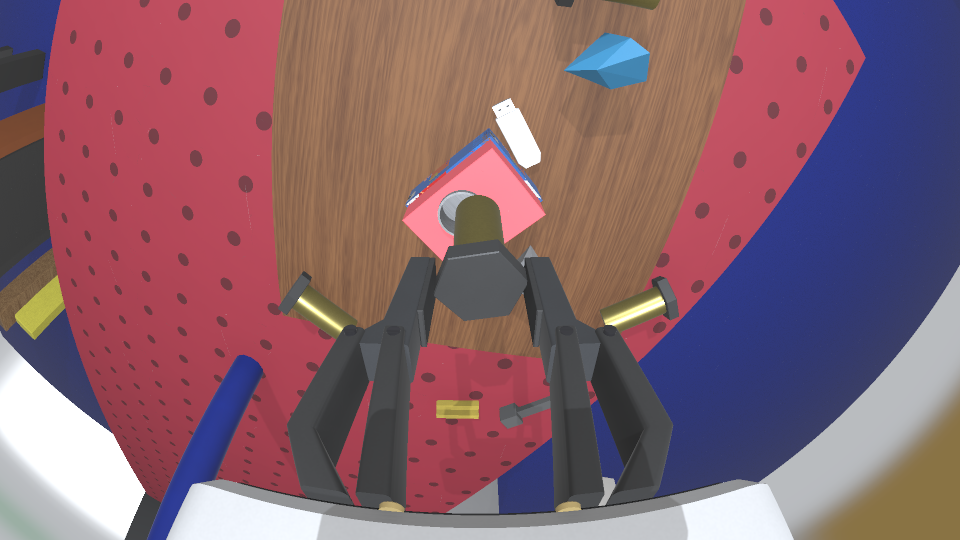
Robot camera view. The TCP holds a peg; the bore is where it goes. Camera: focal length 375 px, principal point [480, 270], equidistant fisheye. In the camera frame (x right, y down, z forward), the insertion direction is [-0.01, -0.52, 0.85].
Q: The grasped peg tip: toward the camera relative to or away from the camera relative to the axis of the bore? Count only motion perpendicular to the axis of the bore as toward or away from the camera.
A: Toward
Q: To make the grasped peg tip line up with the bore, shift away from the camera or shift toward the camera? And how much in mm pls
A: Away, 3.5 mm
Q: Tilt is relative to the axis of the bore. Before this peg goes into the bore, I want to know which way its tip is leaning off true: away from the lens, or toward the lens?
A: Toward the lens
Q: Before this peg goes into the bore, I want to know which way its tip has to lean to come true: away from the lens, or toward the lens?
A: Away from the lens
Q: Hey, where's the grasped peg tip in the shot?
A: [477, 215]
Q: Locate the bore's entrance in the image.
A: [462, 215]
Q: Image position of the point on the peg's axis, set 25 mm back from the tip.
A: [478, 238]
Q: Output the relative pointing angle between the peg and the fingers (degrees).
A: 9°
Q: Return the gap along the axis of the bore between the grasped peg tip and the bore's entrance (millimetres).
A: 7.3 mm
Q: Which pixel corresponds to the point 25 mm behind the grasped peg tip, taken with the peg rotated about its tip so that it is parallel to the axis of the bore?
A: [478, 233]
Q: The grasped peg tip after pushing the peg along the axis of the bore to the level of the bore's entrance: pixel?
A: [477, 210]
